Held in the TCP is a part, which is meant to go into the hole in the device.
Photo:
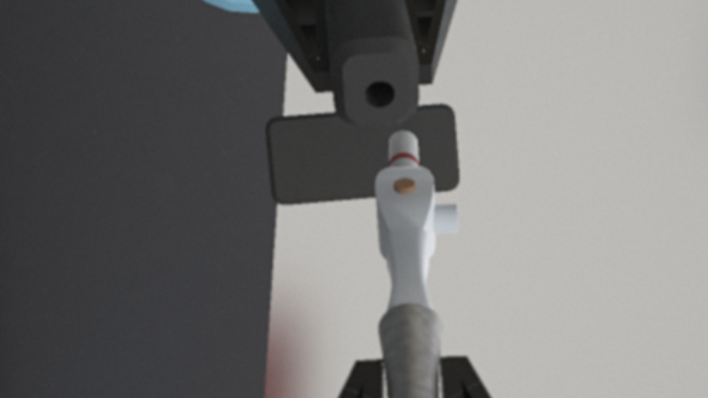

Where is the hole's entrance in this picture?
[379, 94]
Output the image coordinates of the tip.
[402, 143]
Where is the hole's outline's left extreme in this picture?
[364, 97]
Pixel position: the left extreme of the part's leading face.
[388, 145]
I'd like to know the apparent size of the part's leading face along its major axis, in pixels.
29 px
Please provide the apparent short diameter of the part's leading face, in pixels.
26 px
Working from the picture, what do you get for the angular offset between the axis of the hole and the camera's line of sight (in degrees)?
30 degrees
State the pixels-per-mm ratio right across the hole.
5.9
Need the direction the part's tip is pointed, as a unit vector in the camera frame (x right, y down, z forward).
[-0.03, -0.54, 0.84]
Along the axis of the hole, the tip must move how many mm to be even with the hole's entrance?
16 mm
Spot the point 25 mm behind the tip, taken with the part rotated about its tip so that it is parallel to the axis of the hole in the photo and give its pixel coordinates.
[421, 243]
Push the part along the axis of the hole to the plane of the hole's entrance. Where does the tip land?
[393, 92]
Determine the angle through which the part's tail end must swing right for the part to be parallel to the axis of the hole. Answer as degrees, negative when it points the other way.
4
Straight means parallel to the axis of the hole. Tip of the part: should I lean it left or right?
Left.
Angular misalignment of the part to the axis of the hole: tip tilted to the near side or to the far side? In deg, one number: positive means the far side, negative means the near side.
7
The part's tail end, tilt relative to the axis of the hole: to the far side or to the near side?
Near side
